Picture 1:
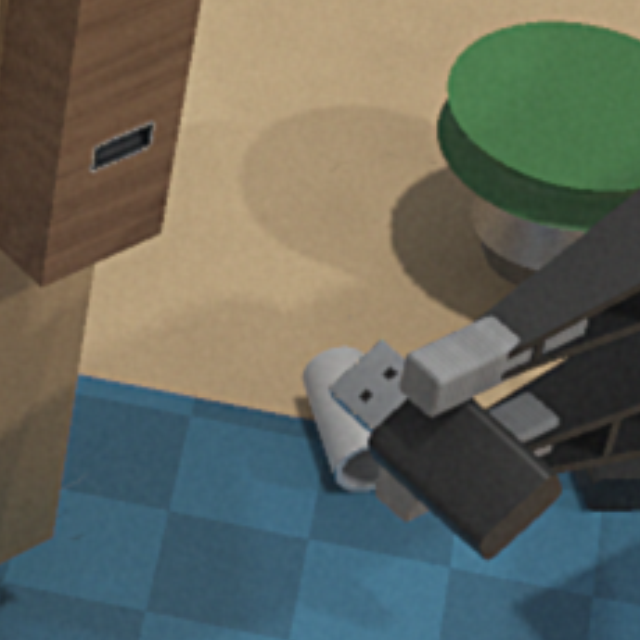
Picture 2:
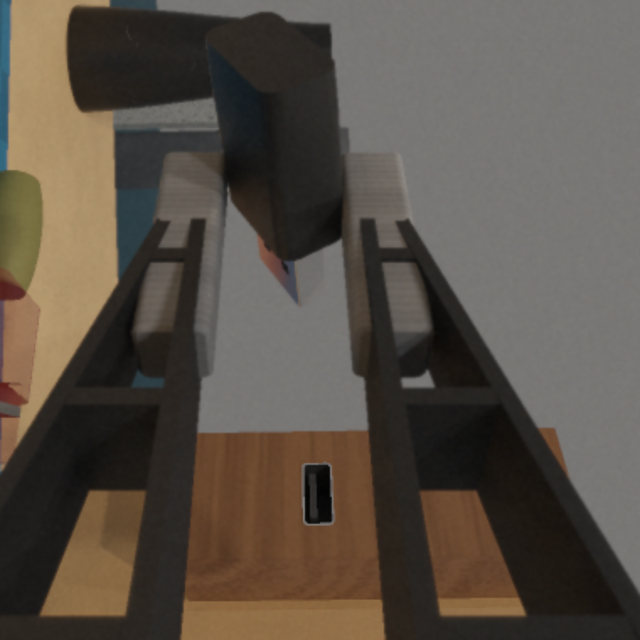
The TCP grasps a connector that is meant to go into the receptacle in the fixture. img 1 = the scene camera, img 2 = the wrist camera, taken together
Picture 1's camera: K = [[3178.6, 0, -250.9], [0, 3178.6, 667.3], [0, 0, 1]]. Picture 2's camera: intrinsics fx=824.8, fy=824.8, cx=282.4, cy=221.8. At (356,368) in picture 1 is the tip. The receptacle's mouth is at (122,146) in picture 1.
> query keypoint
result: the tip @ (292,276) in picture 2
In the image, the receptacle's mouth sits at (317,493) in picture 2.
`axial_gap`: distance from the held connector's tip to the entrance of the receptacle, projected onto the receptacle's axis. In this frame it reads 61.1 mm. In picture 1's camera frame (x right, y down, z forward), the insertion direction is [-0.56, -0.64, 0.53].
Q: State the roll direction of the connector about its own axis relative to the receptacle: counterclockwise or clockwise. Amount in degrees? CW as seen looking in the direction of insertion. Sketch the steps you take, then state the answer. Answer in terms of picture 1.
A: Across its tip, its midline runs from (329,393) to (383,343)
Matched to the receptacle, that would run from (329,383) to (383,354)
So it's rolled about 30° counterclockwise
Answer: 30° counterclockwise

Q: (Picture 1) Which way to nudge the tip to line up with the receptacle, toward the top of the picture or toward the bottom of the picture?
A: up

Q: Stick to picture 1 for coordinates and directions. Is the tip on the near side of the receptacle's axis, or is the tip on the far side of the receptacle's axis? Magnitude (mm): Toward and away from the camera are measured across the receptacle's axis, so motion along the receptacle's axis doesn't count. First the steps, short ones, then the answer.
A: Picture 1: tip at (356,368), receptacle at (122,146)
Picture 2: tip at (292,276), receptacle at (317,493)
Let g be the gap along the axis, d the offset away from picture 1's camera, and s the offset downward in picture 1
s ≈ 1.7 mm
In picture 1 it looks 52.7 mm out along the axis: 0.83 g + 0.56 d = 52.7
In picture 2 it looks 30.1 mm out along the axis: 0.51 g - 0.58 d + 0.64 s = 30.1
Solving: g = 61.0 mm, d = 3.6 mm
Answer: 3.6 mm to the far side

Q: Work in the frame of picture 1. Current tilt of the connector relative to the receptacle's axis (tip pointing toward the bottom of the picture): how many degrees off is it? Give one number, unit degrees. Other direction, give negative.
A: 0

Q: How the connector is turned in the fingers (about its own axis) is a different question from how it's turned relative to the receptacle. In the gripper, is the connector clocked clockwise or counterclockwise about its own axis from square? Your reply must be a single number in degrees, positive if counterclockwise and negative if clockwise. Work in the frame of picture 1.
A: +30

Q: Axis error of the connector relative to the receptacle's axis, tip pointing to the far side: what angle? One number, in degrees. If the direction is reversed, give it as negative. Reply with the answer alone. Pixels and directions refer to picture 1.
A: -4
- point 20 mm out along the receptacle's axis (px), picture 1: (195,211)
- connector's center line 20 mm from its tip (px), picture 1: (440,445)
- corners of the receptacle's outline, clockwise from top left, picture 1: (95,147), (153,122), (149,146), (91,171)
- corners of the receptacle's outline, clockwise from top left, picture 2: (303,464), (329,464), (332,523), (305,523)
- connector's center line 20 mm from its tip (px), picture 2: (281,172)
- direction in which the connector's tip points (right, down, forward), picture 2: [0.08, 0.73, 0.68]
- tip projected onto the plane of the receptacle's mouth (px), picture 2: (298,498)
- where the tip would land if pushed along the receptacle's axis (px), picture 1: (124,161)

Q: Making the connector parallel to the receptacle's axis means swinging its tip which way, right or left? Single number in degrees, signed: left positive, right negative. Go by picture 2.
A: +3
